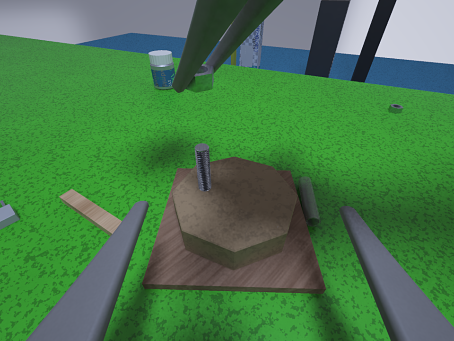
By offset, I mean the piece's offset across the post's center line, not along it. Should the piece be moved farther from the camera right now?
Yes
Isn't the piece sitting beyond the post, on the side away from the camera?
No
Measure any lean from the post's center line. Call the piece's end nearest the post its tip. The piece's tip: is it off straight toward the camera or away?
Away, by 5.0°.
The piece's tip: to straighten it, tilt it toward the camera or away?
Toward, by 5.0°.
